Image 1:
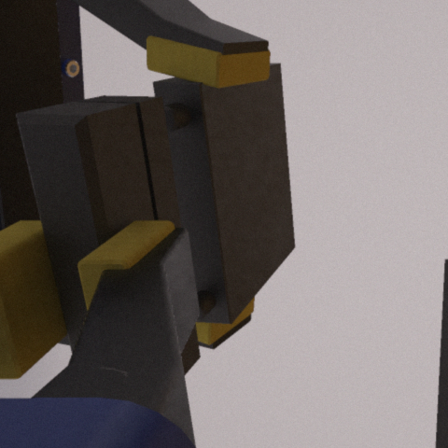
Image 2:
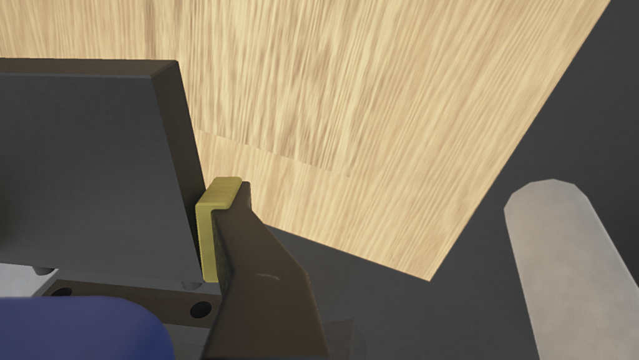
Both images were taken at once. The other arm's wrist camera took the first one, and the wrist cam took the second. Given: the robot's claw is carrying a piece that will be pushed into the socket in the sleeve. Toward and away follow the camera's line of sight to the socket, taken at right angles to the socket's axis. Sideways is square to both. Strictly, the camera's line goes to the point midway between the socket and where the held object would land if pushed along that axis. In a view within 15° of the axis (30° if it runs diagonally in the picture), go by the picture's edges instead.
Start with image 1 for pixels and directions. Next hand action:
It's lined up and straight, so guide it straight in.

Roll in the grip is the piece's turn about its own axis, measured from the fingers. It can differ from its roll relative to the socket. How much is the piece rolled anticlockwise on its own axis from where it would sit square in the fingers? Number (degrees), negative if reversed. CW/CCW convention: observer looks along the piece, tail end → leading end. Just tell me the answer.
-10
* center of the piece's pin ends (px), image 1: [180, 221]
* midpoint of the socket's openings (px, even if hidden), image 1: [155, 236]
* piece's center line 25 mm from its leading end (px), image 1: [226, 190]
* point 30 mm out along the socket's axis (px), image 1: [217, 195]
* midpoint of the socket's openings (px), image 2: [128, 302]
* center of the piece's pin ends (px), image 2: [117, 277]
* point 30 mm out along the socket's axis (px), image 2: [95, 221]
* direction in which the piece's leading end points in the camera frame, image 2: [0.03, 0.85, 0.53]
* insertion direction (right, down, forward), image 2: [0.04, 0.85, 0.53]
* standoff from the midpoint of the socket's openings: 10.1 mm
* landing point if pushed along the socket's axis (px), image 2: [128, 301]
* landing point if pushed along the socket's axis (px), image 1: [156, 237]
